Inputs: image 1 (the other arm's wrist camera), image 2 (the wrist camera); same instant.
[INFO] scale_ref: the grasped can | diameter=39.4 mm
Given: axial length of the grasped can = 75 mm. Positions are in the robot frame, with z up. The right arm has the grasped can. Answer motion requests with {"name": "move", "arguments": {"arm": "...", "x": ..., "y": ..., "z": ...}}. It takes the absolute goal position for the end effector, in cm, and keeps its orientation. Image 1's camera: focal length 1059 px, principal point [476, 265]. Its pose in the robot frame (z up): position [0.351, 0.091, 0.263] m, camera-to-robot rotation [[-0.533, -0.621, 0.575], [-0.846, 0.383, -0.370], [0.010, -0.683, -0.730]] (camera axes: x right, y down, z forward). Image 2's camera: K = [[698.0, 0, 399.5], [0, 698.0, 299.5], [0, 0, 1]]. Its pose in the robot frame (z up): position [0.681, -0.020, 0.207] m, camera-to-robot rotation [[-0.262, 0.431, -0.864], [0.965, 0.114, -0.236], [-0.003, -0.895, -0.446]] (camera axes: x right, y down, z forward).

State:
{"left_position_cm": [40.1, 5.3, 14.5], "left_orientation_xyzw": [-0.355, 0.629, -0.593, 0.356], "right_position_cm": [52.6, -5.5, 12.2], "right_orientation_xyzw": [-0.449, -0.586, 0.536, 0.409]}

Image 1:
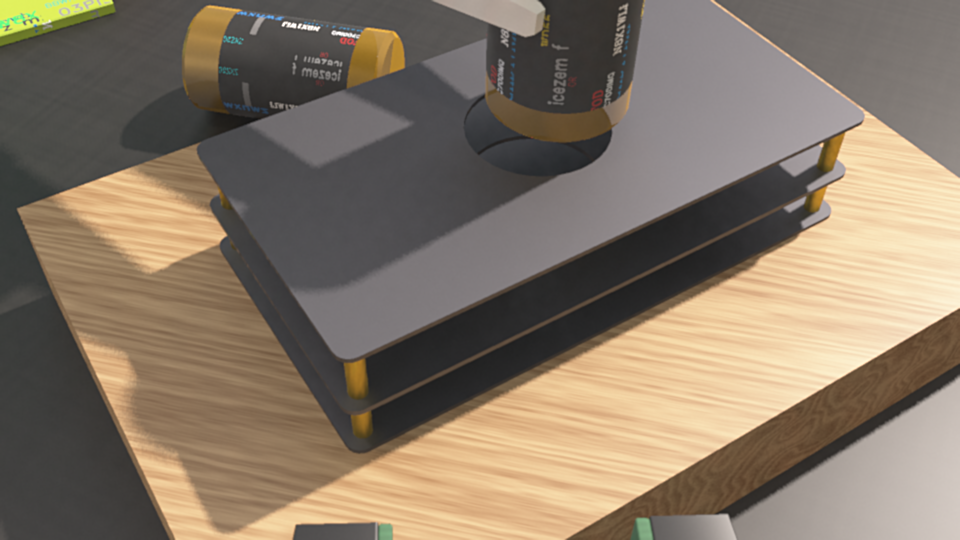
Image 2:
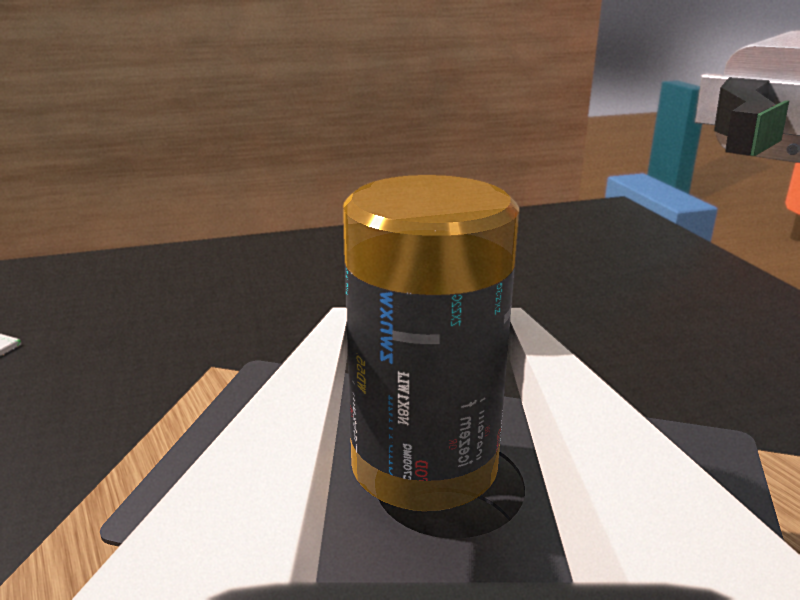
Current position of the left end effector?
[40.1, 5.3, 14.5]

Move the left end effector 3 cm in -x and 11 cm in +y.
{"name": "move", "arguments": {"arm": "left", "x": 37.1, "y": 16.3, "z": 14.5}}

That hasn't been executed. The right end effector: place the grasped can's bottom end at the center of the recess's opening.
{"name": "move", "arguments": {"arm": "right", "x": 52.5, "y": -4.8, "z": 11.6}}
